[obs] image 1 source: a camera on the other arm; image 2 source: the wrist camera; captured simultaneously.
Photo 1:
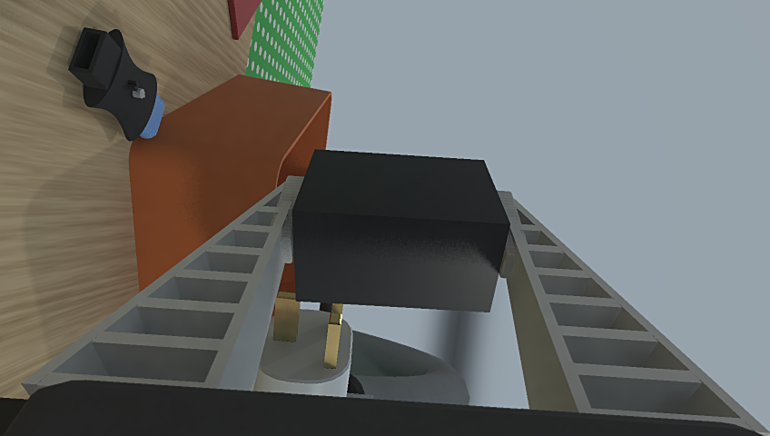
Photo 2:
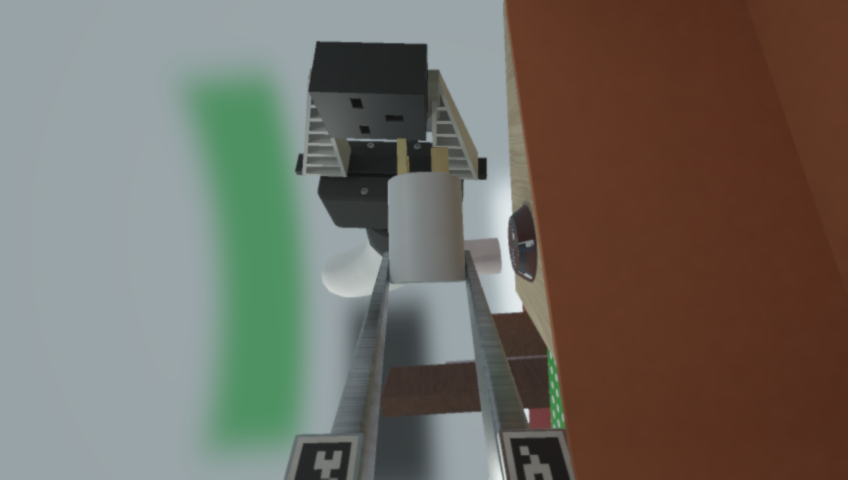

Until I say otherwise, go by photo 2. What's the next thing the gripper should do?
Swing the grasped plug's back end 5° to the left and 9° nearer to the camera, pivoting on its tip. Move the grasped plug 22 mm to the left and 8 mm further from the camera. Then guide it straight in.
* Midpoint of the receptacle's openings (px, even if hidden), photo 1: (381, 263)
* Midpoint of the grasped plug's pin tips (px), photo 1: (310, 297)
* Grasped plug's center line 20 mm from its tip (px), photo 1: (305, 345)
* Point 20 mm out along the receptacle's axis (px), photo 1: (377, 312)
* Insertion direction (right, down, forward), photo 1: [0.06, -0.86, -0.51]
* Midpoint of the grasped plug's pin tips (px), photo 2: (423, 148)
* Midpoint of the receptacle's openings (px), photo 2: (379, 118)
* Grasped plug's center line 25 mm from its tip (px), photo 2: (425, 200)
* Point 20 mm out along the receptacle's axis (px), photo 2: (376, 153)
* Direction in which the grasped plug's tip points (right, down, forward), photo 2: [-0.03, -0.99, 0.13]
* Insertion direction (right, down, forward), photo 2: [0.04, -0.95, 0.30]
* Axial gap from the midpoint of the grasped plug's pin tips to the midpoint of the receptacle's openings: 20 mm
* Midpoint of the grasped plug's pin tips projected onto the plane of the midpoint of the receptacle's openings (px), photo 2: (425, 112)
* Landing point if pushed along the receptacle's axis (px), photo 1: (309, 249)
